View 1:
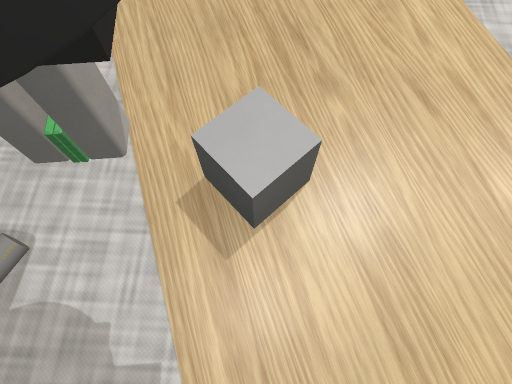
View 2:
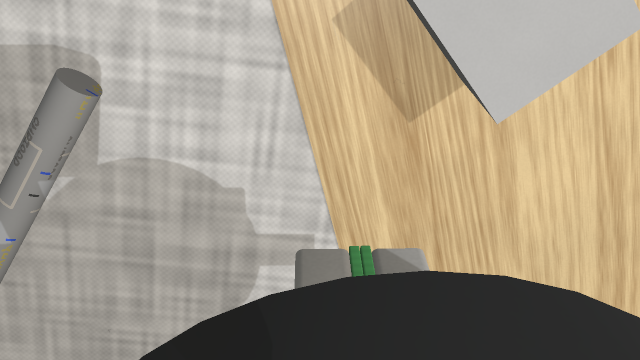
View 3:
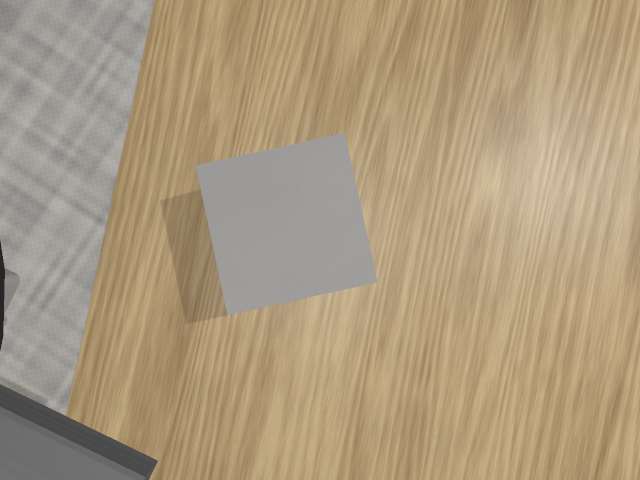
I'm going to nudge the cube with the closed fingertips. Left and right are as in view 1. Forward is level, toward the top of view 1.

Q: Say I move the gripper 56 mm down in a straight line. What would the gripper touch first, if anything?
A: Nothing
